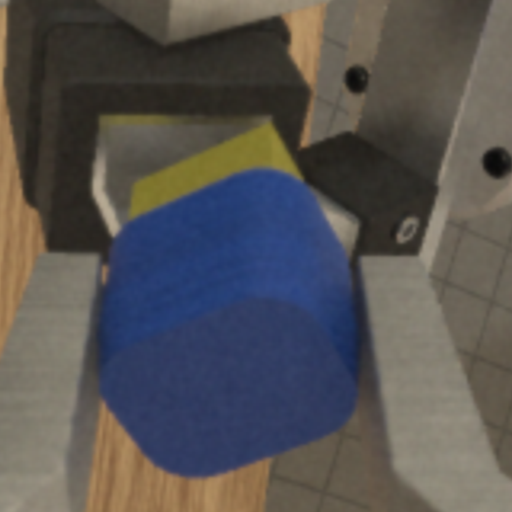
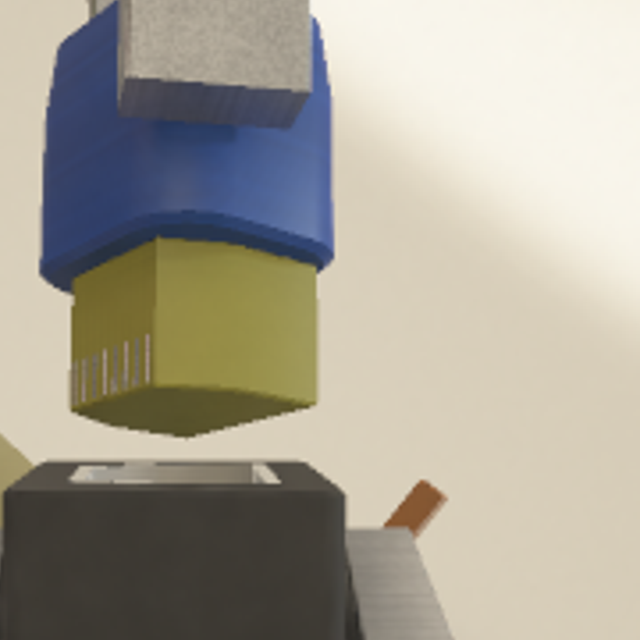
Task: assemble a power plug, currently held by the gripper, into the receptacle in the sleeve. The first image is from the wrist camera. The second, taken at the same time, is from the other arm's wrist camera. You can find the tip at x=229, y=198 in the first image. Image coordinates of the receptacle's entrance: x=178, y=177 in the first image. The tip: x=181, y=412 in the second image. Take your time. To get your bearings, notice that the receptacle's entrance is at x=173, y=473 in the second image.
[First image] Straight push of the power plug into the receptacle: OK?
Not yet. Tilt the power plug's tail end 13 degrees right and 7 degrees away from the camera, pivoting on its tip. Turn it 36 degrees clockwise, as seen from its tail end. Shift the power plug 4 mm left and 1 mm towards the camera. Then push it straight in.
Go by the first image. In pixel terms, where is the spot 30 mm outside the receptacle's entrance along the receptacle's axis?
x=246, y=360
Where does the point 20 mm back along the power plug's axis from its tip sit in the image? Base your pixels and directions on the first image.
x=229, y=313
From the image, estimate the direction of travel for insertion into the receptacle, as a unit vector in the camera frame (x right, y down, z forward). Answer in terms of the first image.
[-0.24, -0.56, 0.79]
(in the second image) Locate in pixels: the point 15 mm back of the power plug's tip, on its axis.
x=183, y=229
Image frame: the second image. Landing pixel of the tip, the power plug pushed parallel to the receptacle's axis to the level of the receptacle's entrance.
x=181, y=478
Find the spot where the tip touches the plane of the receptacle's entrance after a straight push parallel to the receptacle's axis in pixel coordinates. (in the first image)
x=218, y=172
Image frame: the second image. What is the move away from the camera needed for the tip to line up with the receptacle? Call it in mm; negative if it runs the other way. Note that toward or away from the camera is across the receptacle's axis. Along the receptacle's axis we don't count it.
5
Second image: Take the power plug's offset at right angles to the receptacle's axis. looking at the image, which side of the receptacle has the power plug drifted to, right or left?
right
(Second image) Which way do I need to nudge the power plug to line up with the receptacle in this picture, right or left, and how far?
Left, 1 mm
